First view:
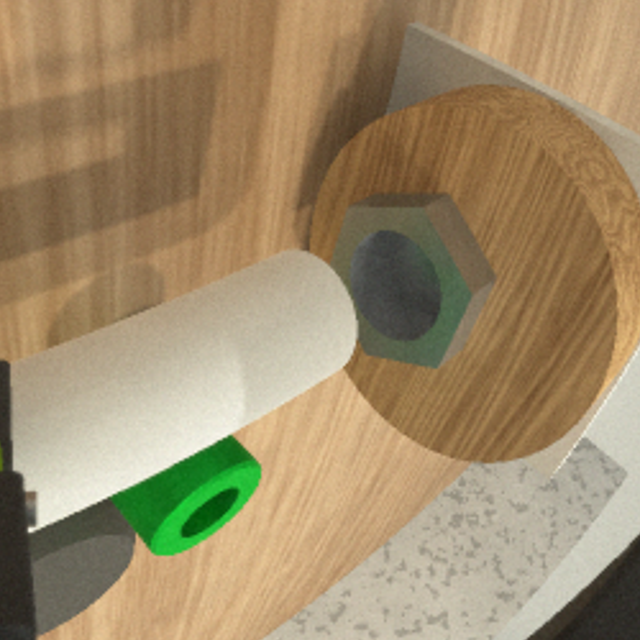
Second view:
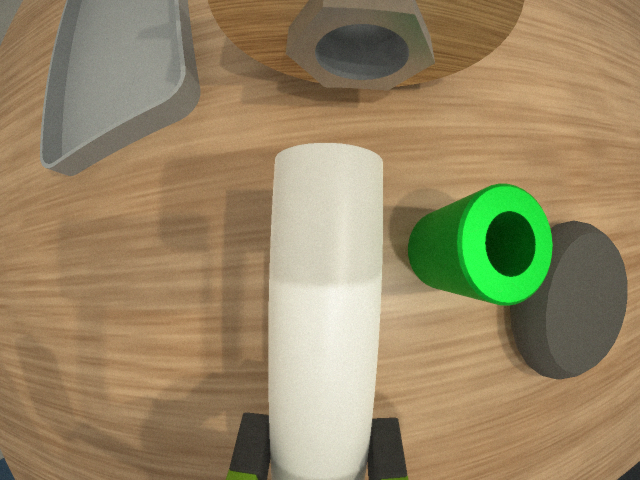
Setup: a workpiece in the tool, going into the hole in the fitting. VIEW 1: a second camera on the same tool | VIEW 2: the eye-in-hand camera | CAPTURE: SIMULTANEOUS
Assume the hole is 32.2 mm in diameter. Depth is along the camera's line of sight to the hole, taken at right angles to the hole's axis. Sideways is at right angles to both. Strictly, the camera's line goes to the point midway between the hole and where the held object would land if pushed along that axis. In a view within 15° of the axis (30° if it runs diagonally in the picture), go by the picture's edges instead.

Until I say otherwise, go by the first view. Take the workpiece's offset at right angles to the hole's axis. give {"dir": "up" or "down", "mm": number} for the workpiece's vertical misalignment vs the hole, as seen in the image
{"dir": "up", "mm": 5.4}

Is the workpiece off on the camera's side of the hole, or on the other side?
the camera's side

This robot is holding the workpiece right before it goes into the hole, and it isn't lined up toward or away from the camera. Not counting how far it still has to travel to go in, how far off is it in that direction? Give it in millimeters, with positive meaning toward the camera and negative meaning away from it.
+8.9 mm

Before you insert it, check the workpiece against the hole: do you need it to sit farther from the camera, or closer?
Farther
